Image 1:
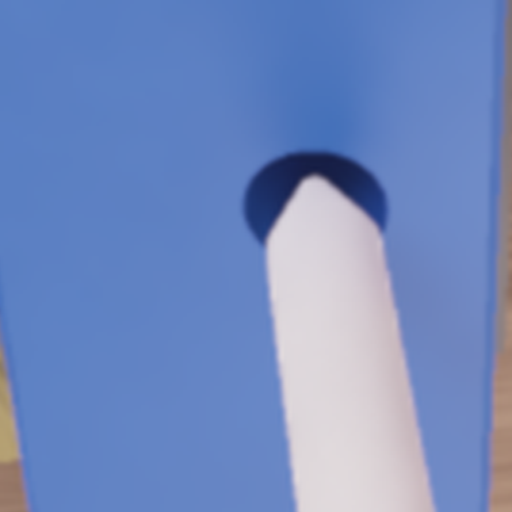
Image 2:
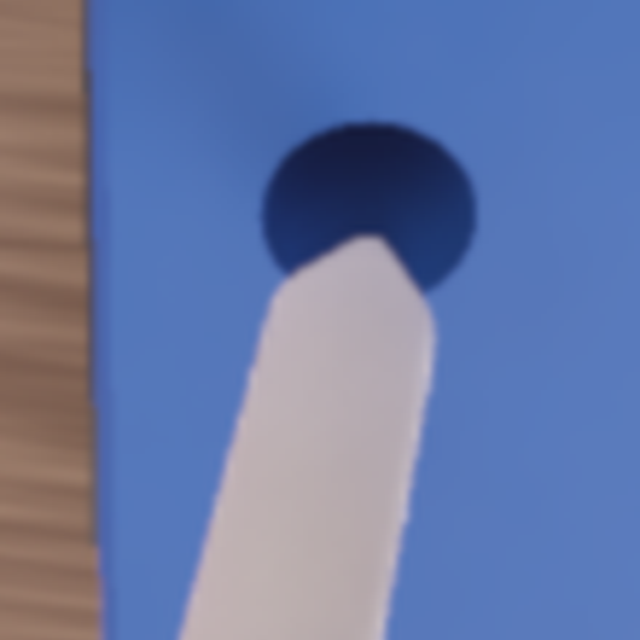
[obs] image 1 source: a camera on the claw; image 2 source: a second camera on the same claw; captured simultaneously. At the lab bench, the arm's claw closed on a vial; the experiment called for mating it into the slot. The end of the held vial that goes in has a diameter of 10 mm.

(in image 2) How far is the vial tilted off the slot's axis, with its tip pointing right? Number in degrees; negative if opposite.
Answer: 8
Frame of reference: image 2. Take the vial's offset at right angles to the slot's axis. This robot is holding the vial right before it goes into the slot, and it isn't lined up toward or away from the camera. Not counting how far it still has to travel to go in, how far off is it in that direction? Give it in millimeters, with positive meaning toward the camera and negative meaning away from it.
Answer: -2.5 mm
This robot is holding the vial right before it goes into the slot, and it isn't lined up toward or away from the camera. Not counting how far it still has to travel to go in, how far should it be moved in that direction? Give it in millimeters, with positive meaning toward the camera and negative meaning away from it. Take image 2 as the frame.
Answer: +2.5 mm
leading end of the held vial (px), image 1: [314, 189]
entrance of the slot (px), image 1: [315, 209]
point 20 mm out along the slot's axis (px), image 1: [303, 353]
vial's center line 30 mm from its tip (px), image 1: [349, 410]
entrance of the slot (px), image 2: [369, 216]
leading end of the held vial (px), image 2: [368, 254]
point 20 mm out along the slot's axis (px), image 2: [379, 397]
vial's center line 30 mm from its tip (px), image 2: [303, 544]
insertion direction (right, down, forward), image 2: [-0.05, -0.49, 0.87]
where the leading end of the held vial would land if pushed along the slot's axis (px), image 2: [368, 251]
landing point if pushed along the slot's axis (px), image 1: [314, 186]
